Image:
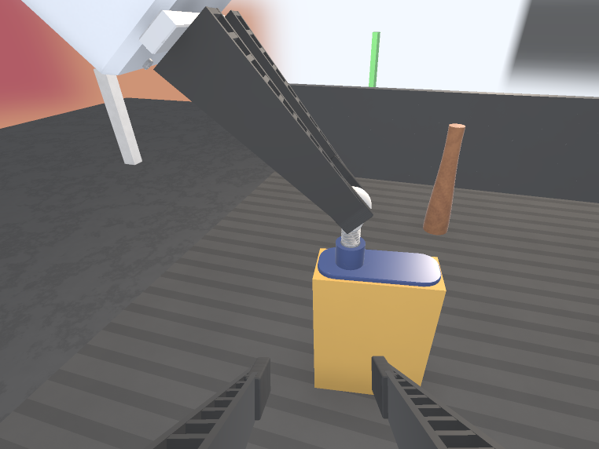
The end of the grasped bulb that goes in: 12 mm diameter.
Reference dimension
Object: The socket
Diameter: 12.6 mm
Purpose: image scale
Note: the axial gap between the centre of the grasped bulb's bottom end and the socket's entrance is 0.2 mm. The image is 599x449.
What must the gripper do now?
It's lined up and straight, so push it straight in.

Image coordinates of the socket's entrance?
(350, 242)

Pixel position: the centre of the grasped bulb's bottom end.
(350, 242)

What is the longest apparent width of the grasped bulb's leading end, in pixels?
18

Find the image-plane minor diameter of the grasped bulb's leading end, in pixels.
10

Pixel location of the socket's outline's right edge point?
(360, 242)

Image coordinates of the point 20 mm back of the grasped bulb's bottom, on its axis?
(352, 214)

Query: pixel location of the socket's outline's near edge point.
(350, 247)

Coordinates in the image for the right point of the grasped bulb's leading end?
(359, 242)

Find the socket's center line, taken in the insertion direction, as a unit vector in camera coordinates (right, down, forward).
[0.00, 0.83, 0.56]

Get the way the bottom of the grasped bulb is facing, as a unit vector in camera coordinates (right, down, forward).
[0.00, 0.83, 0.56]

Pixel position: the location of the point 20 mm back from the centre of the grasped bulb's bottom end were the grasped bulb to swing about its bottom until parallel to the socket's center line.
(352, 214)

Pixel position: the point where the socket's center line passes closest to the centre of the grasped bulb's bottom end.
(350, 242)

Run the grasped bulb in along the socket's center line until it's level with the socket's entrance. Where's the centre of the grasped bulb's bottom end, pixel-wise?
(350, 242)
